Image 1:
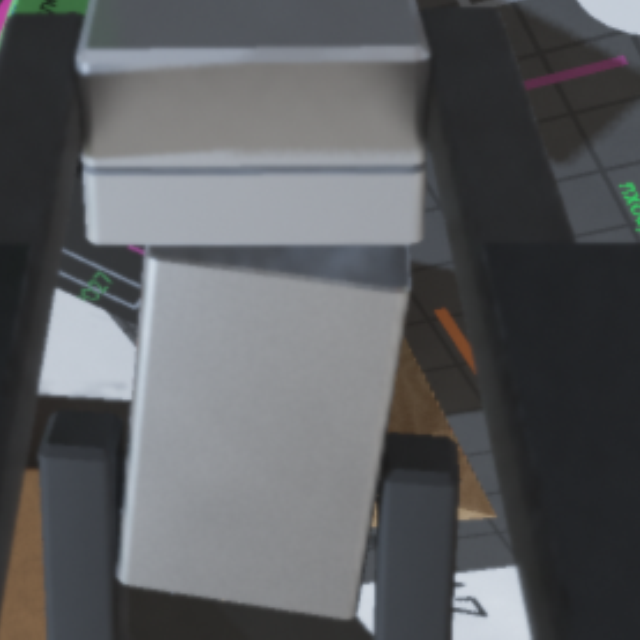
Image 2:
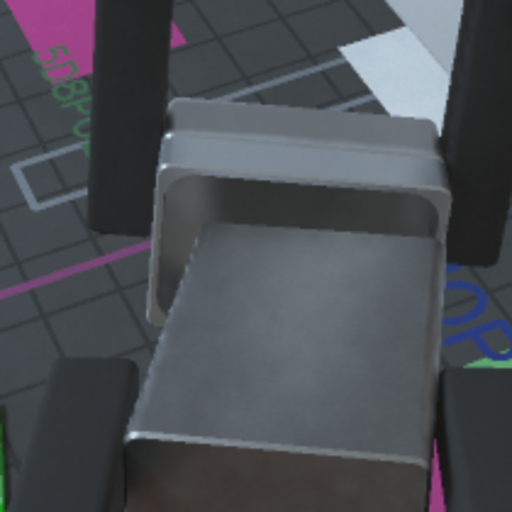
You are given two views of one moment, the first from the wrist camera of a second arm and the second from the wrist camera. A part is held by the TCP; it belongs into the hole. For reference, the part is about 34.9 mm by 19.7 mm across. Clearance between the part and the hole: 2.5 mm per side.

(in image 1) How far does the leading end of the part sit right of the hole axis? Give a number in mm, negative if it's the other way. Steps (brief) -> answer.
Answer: Tip at (280, 233), hole at (253, 191)
Gap along the axis ≈ 7.0 mm
Pushed straight in, it lands at (279, 187)
Its miss has a component of 26.1 px right
Scale that way ≈ 7.54 px/mm
Offset = 26.1 / 7.54 = 3.5 mm
So: +3.5

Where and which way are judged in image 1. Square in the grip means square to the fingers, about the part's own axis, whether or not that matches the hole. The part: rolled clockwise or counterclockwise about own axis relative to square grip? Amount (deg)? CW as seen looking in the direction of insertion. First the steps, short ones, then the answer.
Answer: Across its tip, its midline runs from (155, 216) to (406, 250)
Square in the fingers, that would run from (156, 216) to (406, 251)
So it's rolled about 1° clockwise
So: Clockwise, 1°

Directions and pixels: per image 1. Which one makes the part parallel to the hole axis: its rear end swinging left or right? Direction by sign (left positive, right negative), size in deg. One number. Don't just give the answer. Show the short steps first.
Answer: Tip at (280, 233)
50 mm back along its center line: (243, 526)
If it were straight, that would be at (282, 529)
The difference has a component of 38.9 px left
At about 6.85 px/mm, that's 38.9 / 6.85 = 5.7 mm
Its rear end leans asin(5.7 / 50) = 7° that way, so its tip points right
So: -7

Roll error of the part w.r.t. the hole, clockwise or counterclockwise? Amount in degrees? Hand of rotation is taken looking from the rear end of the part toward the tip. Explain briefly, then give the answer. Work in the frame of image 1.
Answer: Across its tip, its midline runs from (155, 216) to (406, 250)
Matched to the hole, that would run from (155, 221) to (405, 245)
So it's rolled about 4° counterclockwise
So: Counterclockwise, 4°
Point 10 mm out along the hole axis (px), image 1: (254, 256)
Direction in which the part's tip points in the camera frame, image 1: [0.07, -0.93, -0.37]
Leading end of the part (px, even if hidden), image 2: (319, 290)
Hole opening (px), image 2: (295, 260)
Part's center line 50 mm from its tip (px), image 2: (277, 492)
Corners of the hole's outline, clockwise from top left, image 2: (165, 171), (444, 196), (419, 345), (154, 321)
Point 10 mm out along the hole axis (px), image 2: (295, 293)
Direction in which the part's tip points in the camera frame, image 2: [0.17, -0.47, 0.86]
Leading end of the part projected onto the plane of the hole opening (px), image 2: (318, 267)
